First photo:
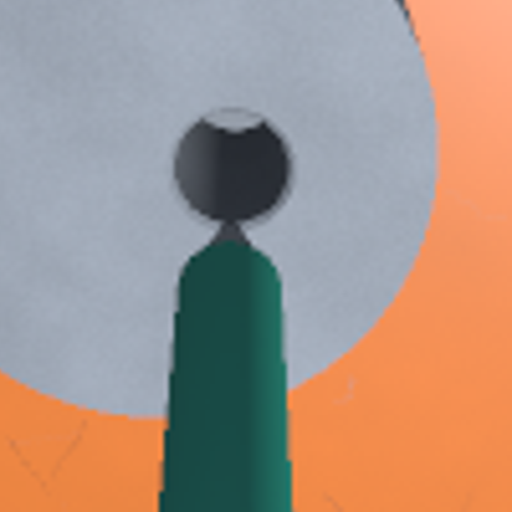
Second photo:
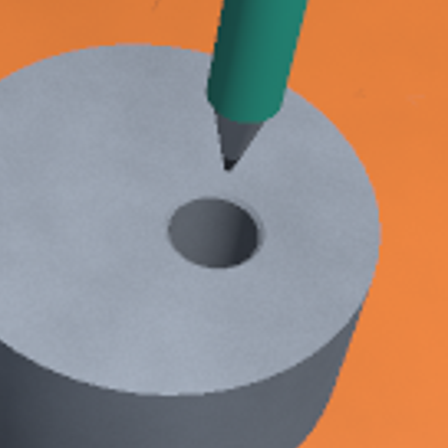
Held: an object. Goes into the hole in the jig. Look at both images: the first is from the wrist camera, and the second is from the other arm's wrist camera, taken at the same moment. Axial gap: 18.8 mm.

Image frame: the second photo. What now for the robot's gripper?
It's lined up and straight, so guide it straight in.
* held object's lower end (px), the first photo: (230, 222)
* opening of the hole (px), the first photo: (231, 172)
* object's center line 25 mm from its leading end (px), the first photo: (229, 303)
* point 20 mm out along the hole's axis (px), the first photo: (229, 226)
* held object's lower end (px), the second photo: (228, 169)
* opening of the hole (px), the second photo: (214, 229)
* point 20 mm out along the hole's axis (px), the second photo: (227, 165)
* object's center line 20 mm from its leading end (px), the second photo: (243, 99)
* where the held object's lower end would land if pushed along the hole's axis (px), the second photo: (215, 229)
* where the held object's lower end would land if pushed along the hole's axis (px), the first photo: (232, 171)
